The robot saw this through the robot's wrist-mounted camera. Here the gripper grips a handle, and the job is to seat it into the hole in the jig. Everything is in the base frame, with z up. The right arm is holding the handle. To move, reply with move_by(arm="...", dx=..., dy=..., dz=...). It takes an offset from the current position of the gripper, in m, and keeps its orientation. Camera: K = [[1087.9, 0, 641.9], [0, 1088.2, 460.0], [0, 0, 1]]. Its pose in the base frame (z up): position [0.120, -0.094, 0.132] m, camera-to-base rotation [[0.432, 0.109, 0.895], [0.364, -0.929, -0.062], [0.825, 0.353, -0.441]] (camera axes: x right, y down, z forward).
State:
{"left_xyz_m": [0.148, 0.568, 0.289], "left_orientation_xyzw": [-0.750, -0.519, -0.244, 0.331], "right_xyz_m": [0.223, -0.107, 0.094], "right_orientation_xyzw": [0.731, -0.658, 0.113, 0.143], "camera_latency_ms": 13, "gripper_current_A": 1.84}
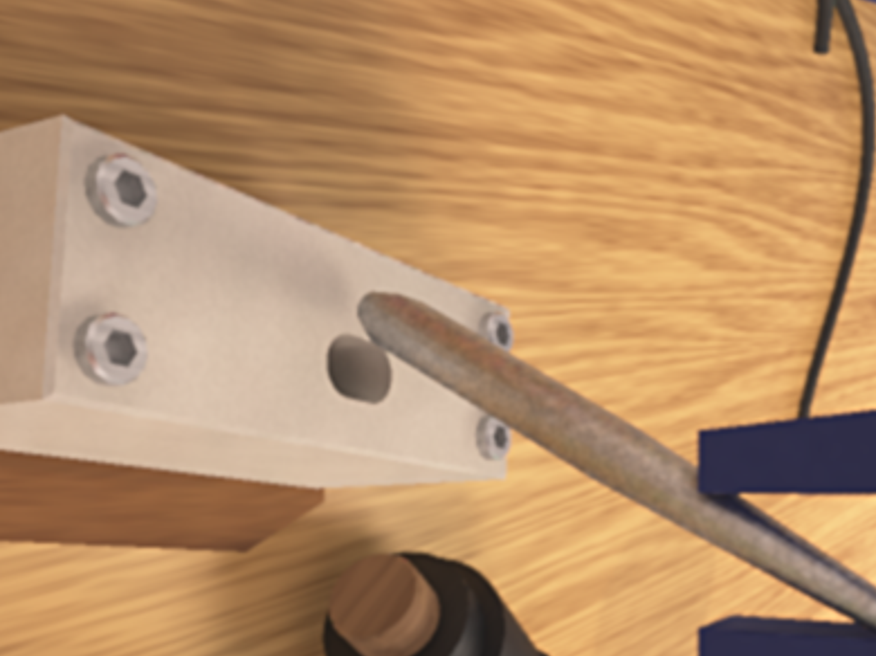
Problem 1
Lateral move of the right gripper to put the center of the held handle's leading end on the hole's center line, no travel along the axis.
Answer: move_by(arm="right", dx=0.002, dy=-0.006, dz=0.003)

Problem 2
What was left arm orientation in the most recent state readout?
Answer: [-0.750, -0.519, -0.244, 0.331]

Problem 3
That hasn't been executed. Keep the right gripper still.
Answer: move_by(arm="right", dx=0.000, dy=0.000, dz=0.000)
